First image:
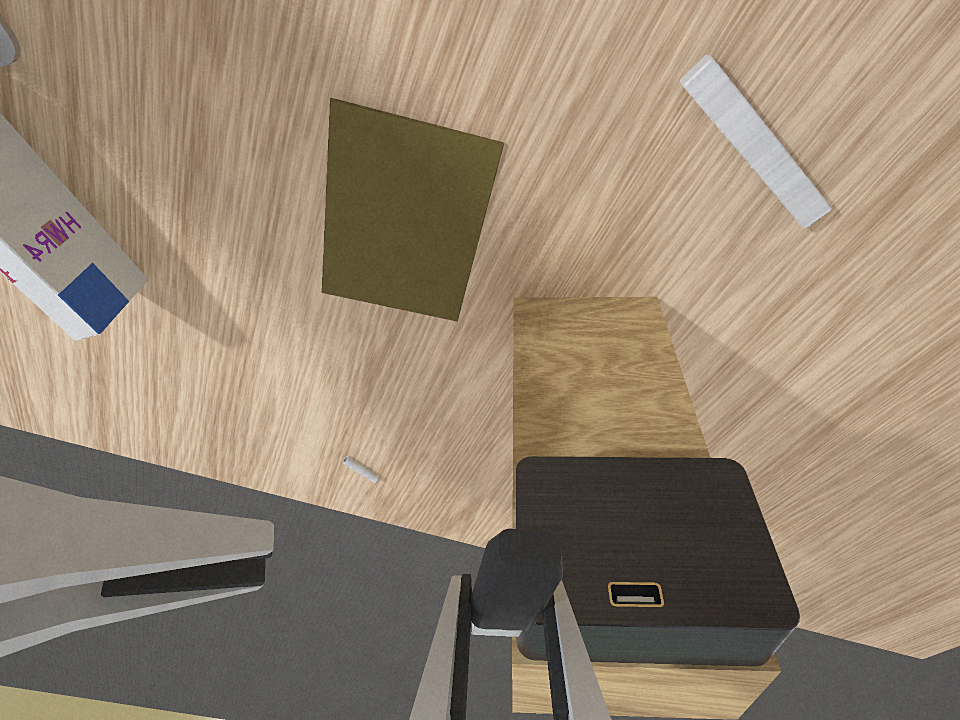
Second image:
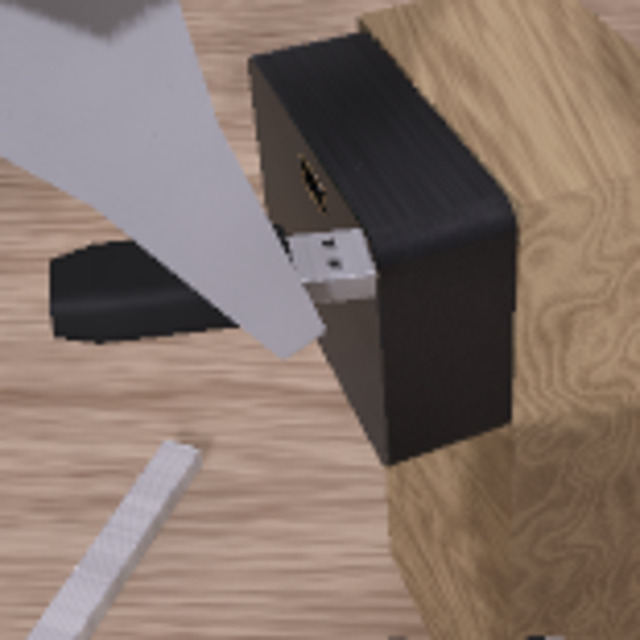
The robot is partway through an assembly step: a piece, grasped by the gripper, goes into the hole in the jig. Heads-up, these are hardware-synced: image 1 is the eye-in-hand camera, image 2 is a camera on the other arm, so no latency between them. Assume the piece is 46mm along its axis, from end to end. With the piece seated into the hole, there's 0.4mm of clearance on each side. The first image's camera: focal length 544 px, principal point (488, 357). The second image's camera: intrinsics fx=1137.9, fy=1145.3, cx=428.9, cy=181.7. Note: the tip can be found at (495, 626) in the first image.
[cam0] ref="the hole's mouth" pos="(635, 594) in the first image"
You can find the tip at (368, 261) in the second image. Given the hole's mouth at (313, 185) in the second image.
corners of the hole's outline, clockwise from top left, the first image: (610, 584), (657, 585), (661, 604), (612, 603)
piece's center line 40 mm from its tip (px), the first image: (524, 560)
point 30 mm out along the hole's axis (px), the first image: (654, 535)
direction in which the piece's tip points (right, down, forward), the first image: [-0.13, 0.68, 0.72]
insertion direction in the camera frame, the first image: [0.03, 0.74, 0.67]
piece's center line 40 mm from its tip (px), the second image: (95, 293)
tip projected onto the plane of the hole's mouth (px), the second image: (387, 256)
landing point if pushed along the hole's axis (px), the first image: (495, 631)
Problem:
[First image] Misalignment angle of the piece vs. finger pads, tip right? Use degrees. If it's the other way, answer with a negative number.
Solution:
-10
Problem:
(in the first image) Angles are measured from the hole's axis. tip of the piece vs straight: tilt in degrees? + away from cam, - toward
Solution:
+2°
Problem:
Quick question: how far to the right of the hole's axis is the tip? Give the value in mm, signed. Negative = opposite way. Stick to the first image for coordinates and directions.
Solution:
-34
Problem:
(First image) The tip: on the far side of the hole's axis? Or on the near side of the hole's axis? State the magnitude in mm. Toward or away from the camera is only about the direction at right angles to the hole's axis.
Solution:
near side, 18 mm
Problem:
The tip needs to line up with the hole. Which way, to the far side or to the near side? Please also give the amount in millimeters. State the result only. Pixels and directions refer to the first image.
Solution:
far side, 18 mm
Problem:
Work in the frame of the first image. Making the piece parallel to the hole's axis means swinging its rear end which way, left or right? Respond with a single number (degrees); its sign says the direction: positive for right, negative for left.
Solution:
-10
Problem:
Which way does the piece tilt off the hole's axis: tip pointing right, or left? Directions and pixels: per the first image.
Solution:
left
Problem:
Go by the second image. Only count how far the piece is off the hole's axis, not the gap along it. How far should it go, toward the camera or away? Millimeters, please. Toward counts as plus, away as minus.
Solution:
-36 mm
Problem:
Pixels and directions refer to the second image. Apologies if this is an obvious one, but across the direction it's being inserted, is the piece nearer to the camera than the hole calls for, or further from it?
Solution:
nearer
